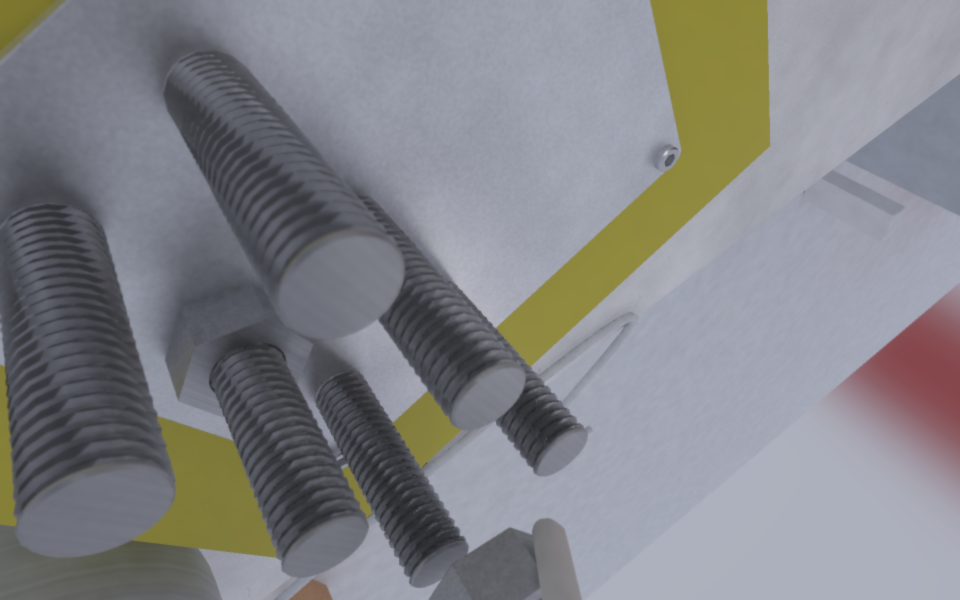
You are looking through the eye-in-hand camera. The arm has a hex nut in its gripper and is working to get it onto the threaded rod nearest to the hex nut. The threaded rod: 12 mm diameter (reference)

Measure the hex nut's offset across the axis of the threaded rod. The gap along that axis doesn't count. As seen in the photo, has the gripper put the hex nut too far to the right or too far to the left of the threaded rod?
It has put it too far to the right.
